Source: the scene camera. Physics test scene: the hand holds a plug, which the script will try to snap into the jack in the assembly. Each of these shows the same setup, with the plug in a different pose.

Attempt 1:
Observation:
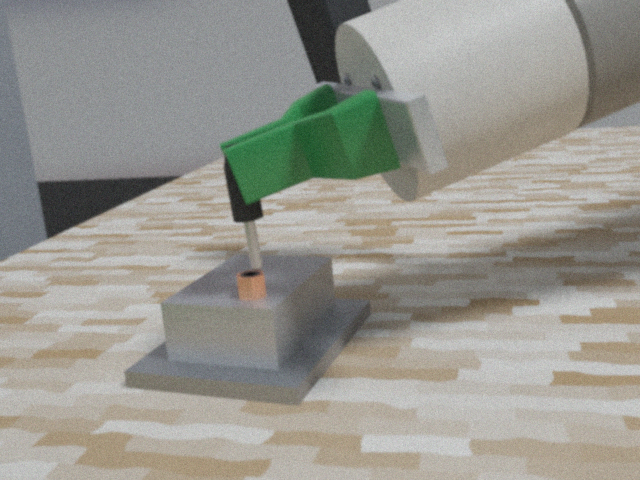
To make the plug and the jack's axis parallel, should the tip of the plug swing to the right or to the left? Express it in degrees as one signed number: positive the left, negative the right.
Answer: +4
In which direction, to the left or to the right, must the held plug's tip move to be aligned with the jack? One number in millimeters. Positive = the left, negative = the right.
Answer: +2.8
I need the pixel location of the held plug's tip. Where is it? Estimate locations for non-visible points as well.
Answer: (257, 268)
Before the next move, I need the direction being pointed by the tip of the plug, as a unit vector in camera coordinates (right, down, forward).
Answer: [0.15, 0.95, 0.27]

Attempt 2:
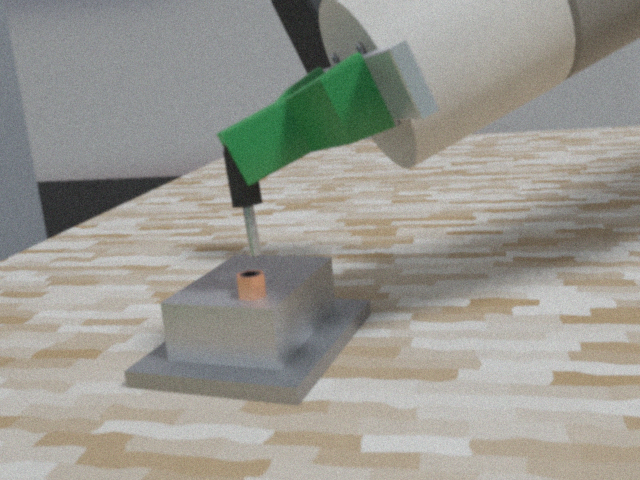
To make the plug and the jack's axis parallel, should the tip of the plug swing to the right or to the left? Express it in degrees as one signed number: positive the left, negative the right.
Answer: +3
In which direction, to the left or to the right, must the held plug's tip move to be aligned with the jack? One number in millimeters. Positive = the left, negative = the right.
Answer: +2.8
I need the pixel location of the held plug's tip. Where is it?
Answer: (256, 256)
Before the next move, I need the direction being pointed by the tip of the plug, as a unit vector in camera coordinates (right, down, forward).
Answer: [0.15, 0.97, 0.17]

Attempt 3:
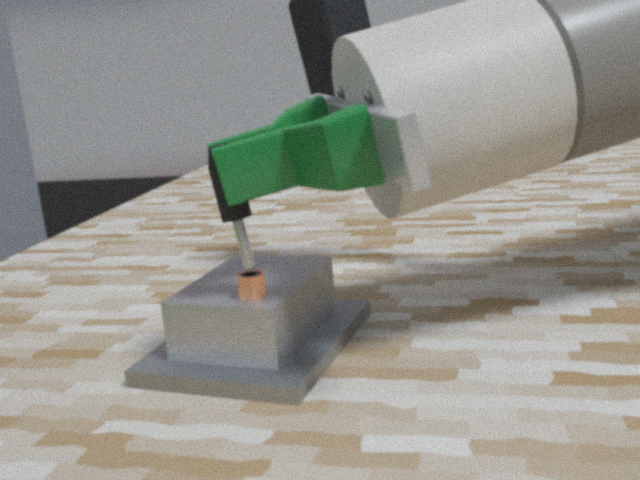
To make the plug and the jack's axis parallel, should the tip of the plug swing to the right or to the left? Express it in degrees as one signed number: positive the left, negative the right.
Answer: +8
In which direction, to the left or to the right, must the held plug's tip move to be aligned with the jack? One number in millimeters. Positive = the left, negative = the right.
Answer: +0.3
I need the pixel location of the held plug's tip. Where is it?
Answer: (250, 268)
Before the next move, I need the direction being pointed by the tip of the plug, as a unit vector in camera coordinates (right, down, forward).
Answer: [0.23, 0.95, 0.19]

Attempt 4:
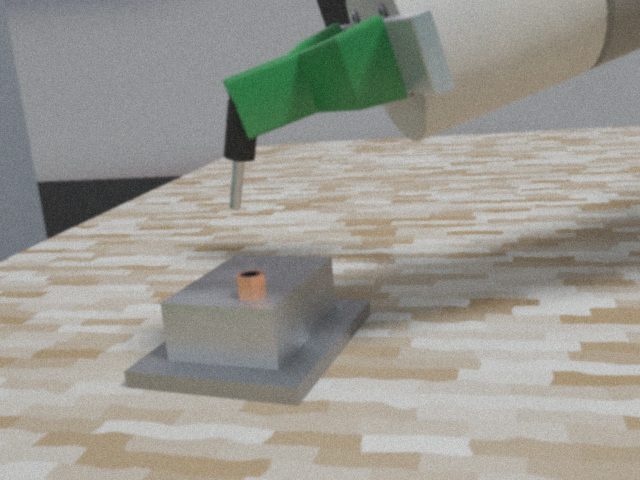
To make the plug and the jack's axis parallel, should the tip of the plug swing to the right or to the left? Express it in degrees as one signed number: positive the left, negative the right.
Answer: -11
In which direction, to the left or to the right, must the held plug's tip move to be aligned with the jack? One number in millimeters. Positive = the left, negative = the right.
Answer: -2.7
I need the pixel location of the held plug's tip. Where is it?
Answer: (234, 208)
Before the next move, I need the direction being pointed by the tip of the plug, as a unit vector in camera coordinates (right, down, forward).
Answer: [-0.12, 0.93, 0.35]

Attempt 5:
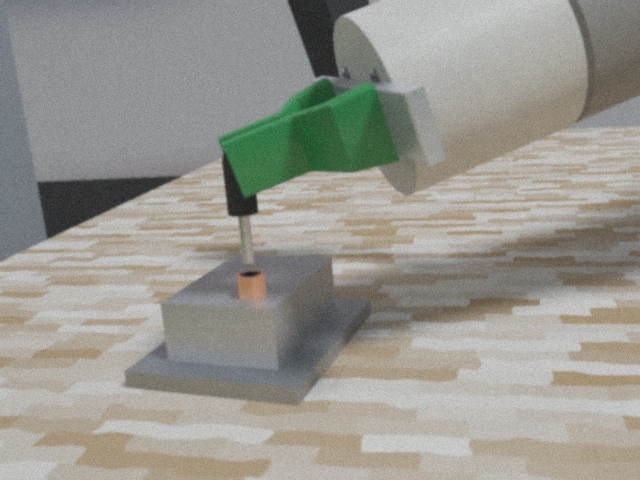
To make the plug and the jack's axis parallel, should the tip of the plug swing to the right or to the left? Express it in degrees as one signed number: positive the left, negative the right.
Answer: 0
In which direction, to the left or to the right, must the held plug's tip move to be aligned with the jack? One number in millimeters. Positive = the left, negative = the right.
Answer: 0.0
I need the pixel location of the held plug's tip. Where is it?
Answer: (249, 264)
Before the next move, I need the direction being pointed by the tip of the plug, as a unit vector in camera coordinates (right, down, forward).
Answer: [0.08, 0.96, 0.25]

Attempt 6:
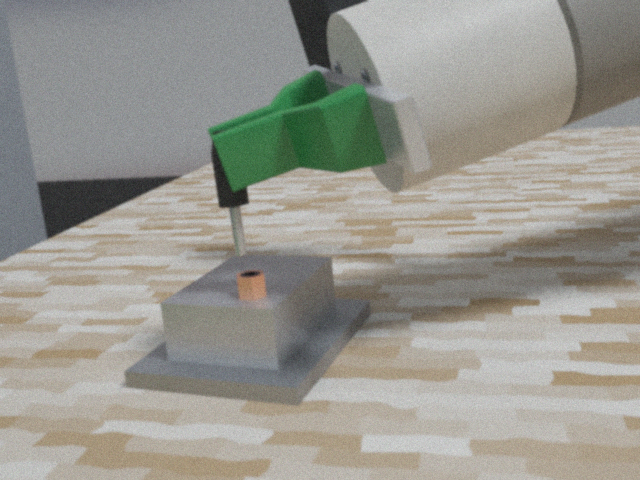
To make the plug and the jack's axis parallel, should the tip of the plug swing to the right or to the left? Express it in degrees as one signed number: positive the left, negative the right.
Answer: +2
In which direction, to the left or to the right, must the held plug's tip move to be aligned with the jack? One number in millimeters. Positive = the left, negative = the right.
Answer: -2.2
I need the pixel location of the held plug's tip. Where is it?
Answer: (241, 256)
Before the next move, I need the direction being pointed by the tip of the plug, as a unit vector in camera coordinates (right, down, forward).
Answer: [0.12, 0.97, 0.20]

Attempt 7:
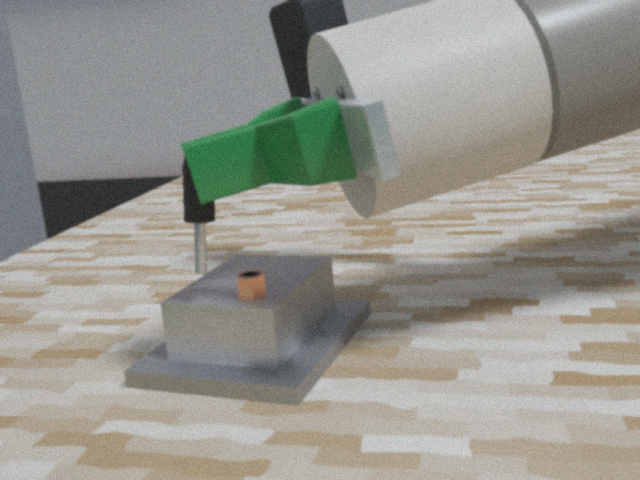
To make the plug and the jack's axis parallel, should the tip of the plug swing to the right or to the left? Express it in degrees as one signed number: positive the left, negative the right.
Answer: -5
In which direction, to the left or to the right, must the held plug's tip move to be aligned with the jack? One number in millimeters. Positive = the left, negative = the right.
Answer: -16.5
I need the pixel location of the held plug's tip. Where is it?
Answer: (201, 273)
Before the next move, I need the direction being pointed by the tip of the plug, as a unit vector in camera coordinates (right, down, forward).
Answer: [0.00, 0.98, 0.19]

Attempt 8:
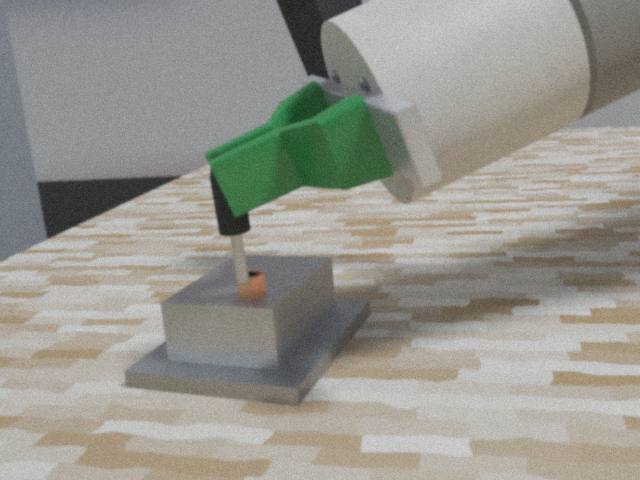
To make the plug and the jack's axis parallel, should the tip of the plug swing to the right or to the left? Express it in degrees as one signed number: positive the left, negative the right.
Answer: +3
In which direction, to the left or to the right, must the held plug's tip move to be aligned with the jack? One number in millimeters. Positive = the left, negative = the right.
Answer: -2.4
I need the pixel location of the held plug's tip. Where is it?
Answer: (243, 282)
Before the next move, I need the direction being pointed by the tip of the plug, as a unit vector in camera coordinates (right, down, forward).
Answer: [0.13, 0.95, 0.30]
